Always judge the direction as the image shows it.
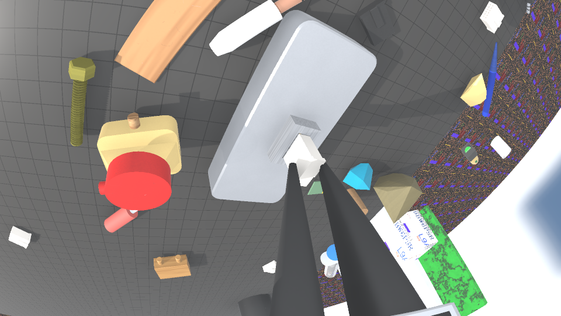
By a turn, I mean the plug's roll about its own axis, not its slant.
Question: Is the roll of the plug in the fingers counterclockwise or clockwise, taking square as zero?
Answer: Clockwise
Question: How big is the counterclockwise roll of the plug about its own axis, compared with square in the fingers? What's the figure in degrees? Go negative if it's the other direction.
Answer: -28
